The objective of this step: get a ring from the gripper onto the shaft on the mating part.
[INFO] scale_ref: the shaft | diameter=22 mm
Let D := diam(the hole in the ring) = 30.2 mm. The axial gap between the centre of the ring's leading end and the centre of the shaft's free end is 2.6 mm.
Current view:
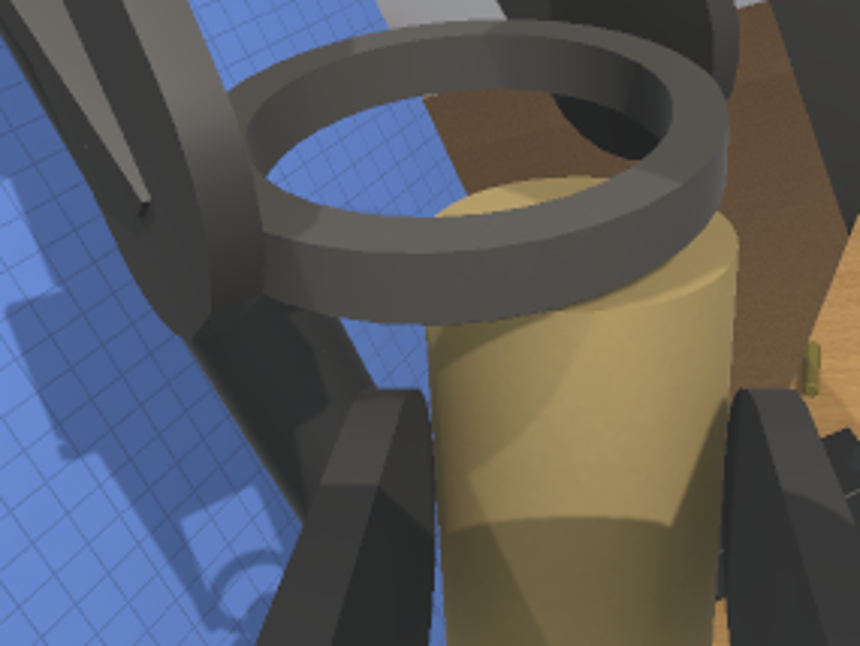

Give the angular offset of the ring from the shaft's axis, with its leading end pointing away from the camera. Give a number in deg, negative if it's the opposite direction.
+7.4

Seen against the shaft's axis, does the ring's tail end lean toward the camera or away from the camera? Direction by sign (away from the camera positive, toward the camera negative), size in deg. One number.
-7.4

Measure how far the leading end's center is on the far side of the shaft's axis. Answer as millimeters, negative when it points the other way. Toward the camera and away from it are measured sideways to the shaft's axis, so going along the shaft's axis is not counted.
+6.1
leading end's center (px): [469, 170]
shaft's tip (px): [579, 234]
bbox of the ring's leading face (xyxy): [202, 73, 725, 327]
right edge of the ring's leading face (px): [720, 157]
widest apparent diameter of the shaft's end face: 318 px
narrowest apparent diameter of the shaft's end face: 134 px
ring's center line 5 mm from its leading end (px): [463, 109]
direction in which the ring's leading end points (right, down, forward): [0.03, 0.88, 0.47]
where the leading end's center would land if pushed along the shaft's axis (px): [470, 202]
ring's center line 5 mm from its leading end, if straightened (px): [466, 106]
